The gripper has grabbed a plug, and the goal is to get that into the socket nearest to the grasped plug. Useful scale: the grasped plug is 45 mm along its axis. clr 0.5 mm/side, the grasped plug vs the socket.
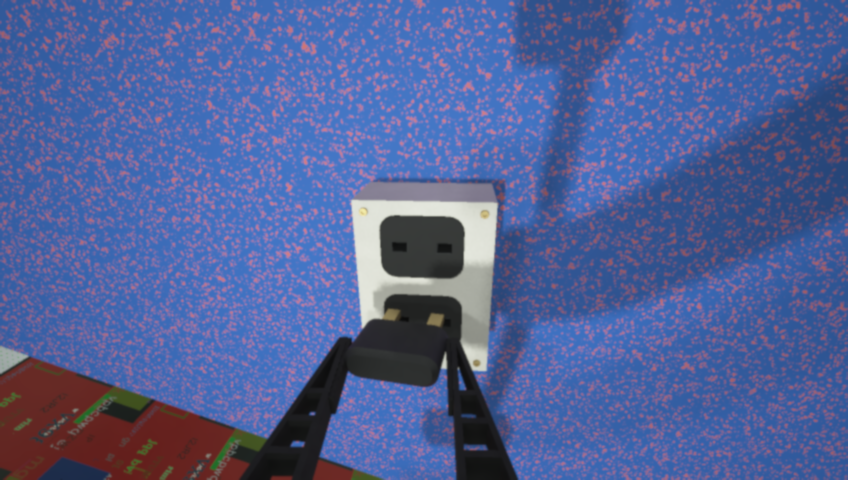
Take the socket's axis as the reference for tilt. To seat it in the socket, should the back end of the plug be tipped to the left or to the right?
right
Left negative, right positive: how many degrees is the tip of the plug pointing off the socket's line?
7.5°
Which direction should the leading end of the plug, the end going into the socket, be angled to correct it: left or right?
left
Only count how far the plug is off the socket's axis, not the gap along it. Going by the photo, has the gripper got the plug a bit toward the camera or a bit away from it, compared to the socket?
A bit toward the camera, 9.3 mm.
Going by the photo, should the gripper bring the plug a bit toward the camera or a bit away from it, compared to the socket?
A bit away from the camera, 9.3 mm.
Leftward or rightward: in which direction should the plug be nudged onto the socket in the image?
Rightward
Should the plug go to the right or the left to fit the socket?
It should go to the right.
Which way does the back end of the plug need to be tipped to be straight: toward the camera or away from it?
The back end needs to be tipped away from the camera.
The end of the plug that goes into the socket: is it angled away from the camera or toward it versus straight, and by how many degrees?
Away from the camera, 3.8°
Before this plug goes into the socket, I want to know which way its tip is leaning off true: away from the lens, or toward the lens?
Away from the lens
